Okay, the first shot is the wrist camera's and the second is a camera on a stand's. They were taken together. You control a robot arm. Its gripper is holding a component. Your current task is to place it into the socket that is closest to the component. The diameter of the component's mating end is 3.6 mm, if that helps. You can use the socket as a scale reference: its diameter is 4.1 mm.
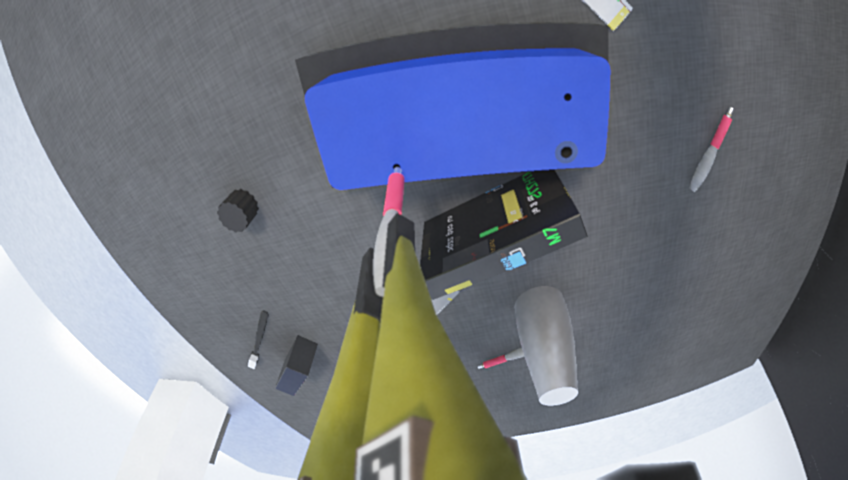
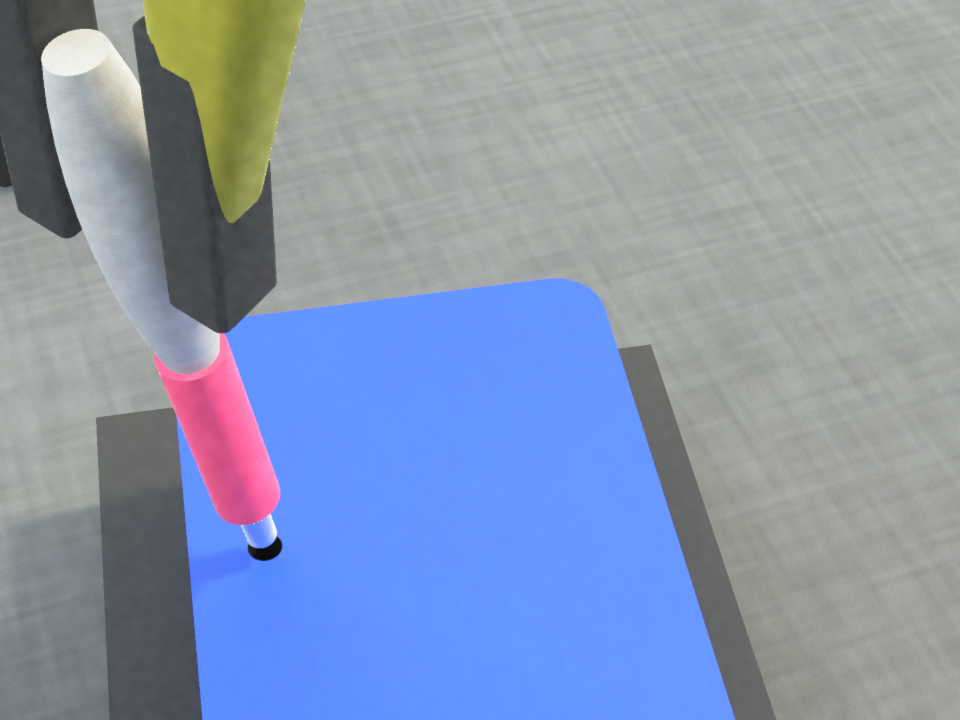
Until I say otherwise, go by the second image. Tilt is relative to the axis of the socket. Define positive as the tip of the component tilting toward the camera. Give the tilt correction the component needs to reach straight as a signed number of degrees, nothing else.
1.7
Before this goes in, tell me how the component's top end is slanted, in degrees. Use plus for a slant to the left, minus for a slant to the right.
+7.4°
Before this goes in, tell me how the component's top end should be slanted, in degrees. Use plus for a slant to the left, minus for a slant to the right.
-7.4°
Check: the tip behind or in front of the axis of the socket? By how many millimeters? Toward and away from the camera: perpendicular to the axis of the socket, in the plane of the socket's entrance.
In front, 1 mm
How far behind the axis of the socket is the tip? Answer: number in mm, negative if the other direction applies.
-1
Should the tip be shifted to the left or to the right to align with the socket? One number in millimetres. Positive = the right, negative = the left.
0
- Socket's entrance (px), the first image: (396, 167)
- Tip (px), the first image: (397, 170)
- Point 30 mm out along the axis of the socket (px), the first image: (387, 197)
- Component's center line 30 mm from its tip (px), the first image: (393, 208)
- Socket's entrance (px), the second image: (264, 546)
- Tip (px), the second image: (262, 535)
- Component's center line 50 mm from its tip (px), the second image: (150, 246)
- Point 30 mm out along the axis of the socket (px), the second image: (240, 378)
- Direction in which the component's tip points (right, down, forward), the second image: [0.11, 0.62, 0.77]
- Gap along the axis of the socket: 4 mm
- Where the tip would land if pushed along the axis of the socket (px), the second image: (264, 553)
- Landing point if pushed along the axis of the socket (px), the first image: (398, 167)
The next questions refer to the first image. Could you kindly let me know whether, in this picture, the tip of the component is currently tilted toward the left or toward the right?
The tip is tilted toward the left.
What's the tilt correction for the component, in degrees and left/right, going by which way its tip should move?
4.8° right
